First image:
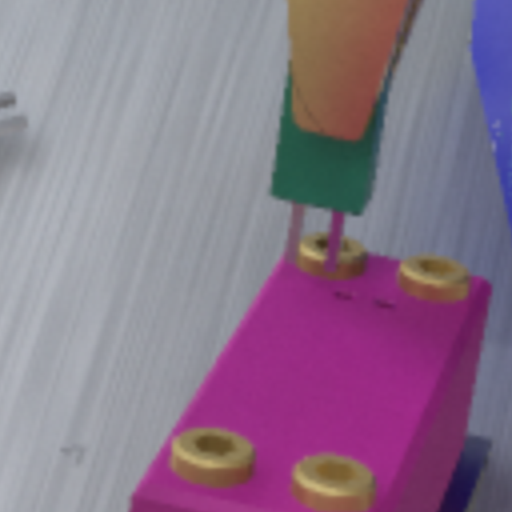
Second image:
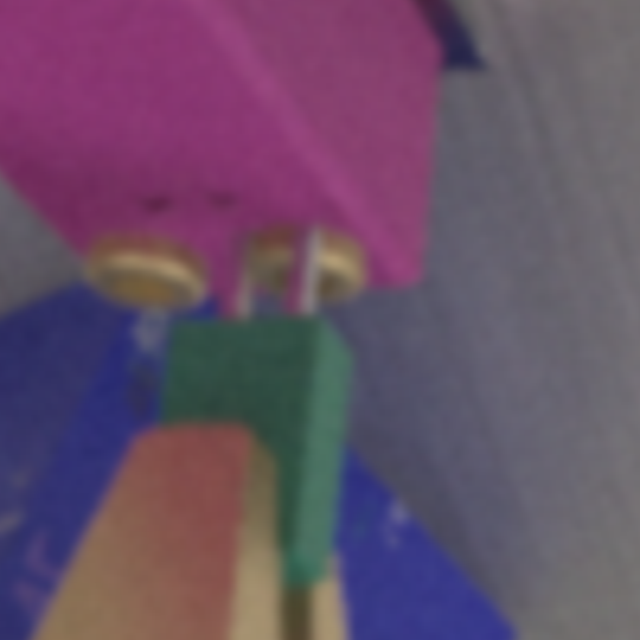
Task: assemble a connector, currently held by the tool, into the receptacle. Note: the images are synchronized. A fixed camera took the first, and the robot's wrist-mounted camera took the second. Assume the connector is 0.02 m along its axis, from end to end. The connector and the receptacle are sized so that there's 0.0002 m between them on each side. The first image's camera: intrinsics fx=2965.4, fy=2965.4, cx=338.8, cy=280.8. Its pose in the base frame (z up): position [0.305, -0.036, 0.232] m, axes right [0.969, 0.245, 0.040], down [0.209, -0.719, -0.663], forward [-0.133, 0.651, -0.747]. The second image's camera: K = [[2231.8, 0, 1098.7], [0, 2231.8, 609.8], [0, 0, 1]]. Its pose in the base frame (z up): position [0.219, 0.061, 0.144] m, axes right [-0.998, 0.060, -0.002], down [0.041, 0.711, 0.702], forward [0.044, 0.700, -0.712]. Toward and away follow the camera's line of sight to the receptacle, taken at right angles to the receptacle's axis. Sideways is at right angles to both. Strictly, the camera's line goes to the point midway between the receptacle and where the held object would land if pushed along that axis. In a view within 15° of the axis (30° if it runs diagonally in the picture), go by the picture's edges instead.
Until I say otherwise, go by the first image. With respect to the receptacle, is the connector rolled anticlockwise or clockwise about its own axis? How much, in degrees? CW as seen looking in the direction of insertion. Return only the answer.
Clockwise, 0.1°
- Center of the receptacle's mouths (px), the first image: (364, 299)
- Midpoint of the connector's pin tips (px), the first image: (311, 265)
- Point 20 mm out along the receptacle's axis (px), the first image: (399, 80)
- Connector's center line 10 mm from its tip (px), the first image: (327, 157)
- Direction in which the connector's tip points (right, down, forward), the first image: [-0.14, 0.90, 0.40]
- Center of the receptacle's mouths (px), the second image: (189, 204)
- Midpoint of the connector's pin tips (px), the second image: (275, 233)
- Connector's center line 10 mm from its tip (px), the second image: (255, 399)
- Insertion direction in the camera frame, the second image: [-0.02, -0.94, 0.34]
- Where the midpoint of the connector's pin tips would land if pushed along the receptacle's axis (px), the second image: (279, 199)
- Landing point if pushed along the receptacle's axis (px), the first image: (307, 286)

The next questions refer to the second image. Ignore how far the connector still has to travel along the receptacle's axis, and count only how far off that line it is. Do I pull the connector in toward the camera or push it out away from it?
Push it out away from the camera, 2.2 mm.

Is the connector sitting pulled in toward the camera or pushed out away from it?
Pulled in toward the camera, 2.2 mm.
